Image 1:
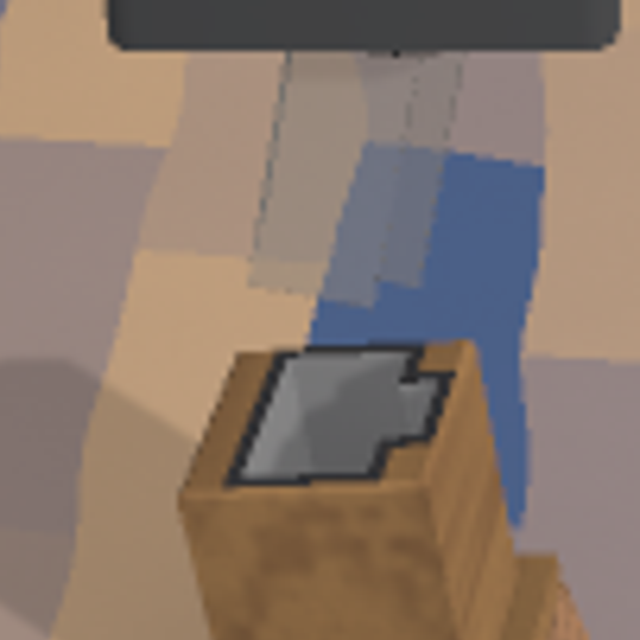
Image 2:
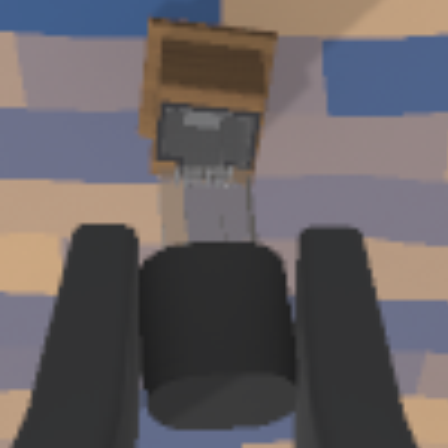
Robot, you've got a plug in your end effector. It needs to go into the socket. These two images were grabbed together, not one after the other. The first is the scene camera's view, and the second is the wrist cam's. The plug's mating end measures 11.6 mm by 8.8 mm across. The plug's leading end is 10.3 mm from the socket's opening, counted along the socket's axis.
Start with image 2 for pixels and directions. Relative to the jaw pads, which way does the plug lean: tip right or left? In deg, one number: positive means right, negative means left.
-5

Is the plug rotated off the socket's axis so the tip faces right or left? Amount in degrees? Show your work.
Tip at [202, 182]
30 mm back along its center line: [220, 371]
If it were straight, that would be at [204, 308]
The difference has a component of 14.8 px right
At about 8.72 px/mm, that's 14.8 / 8.72 = 1.7 mm
Its back end leans asin(1.7 / 30) = 3° that way, so its tip points left
=> left, 3°

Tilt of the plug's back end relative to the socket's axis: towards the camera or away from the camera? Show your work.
If it were straight, the plug would be seen about 28° from end-on
It's seen about 48° from end-on
Its back end leans 48 - 28 = 20° away from the camera, so its tip points towards the camera
=> away

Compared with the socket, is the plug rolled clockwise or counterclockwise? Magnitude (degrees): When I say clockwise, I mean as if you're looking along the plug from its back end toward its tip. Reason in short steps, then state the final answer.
Across its tip, its midline runs from [158, 183] to [246, 180]
Matched to the socket, that would run from [159, 180] to [246, 183]
So it's rolled about 7° counterclockwise
=> counterclockwise, 7°

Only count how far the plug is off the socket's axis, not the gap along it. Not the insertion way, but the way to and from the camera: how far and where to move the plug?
1.6 mm closer to the camera

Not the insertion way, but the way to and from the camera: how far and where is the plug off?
1.6 mm too far from the camera
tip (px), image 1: [319, 249]
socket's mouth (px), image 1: [327, 413]
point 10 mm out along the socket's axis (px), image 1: [292, 252]
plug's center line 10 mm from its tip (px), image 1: [350, 73]
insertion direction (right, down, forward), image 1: [0.17, 0.77, 0.62]
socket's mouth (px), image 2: [207, 136]
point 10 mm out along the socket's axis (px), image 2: [207, 170]
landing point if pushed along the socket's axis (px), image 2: [202, 146]
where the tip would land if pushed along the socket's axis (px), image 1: [354, 416]
